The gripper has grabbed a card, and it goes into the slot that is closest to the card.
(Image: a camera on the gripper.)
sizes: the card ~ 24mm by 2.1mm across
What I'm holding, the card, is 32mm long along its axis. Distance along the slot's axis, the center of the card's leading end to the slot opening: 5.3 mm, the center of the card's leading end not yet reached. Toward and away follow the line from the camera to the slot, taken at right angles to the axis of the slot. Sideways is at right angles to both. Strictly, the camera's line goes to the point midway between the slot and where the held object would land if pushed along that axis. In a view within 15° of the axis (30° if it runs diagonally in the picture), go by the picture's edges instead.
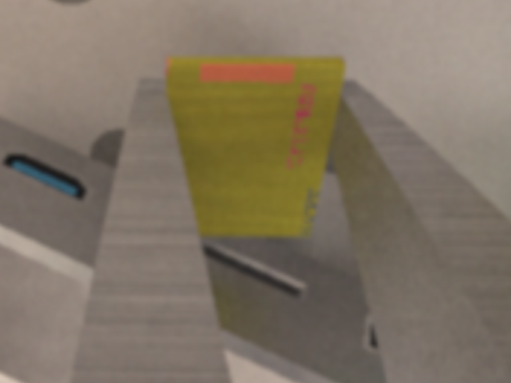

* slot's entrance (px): [229, 258]
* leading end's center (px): [231, 232]
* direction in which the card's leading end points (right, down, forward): [0.01, 0.81, 0.59]
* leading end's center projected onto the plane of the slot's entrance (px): [218, 255]

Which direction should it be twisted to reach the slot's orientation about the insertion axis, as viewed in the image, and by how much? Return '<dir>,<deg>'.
clockwise,19

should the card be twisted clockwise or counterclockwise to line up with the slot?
clockwise

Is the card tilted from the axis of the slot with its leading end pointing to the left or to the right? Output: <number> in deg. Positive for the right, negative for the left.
15

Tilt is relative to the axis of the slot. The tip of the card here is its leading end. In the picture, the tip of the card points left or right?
right
